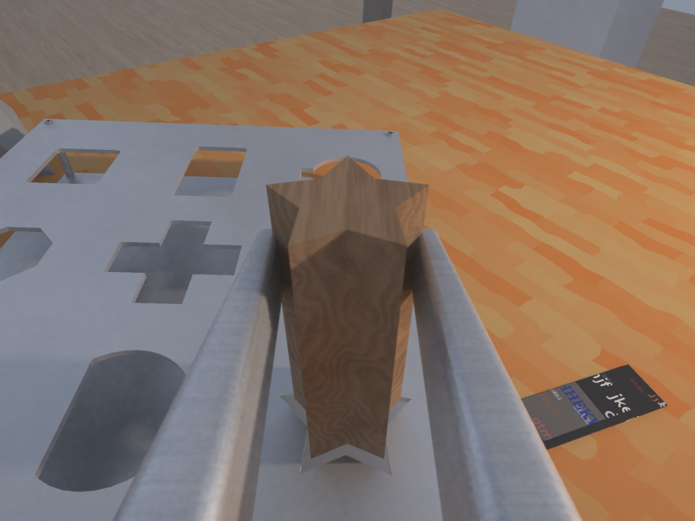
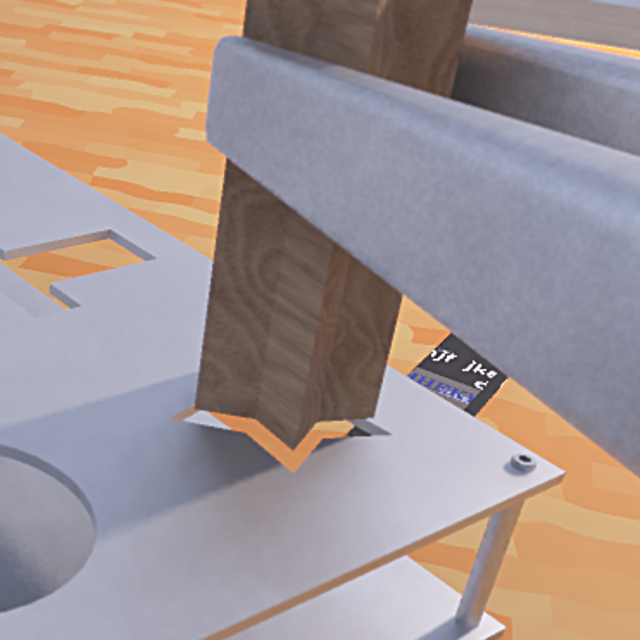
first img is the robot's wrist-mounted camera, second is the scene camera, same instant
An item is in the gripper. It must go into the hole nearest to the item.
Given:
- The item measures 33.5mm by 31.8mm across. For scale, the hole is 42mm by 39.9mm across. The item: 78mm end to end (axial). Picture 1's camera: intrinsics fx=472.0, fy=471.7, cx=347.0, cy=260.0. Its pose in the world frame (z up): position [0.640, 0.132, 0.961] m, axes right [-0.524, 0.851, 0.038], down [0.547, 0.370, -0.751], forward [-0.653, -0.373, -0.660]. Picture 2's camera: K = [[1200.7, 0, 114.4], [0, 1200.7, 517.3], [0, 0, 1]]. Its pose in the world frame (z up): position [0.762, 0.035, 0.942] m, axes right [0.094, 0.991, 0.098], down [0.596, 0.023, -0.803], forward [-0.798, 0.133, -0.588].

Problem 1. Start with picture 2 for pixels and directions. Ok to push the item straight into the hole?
Yes. It's lined up and straight, so push it straight in.
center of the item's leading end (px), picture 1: (347, 413)
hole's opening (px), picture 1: (345, 416)
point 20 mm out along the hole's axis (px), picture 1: (348, 379)
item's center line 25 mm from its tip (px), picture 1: (347, 364)
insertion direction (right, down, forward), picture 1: [-0.04, 0.75, 0.66]
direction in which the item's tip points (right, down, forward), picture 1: [0.00, 0.75, 0.66]
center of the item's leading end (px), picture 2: (280, 398)
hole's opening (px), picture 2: (277, 407)
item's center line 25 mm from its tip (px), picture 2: (302, 276)
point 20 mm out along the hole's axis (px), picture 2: (297, 311)
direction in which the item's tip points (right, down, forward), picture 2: [-0.07, 0.79, 0.61]
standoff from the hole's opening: 1.9 mm
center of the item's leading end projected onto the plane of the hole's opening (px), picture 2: (278, 406)
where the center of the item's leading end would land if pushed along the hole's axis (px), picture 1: (347, 416)
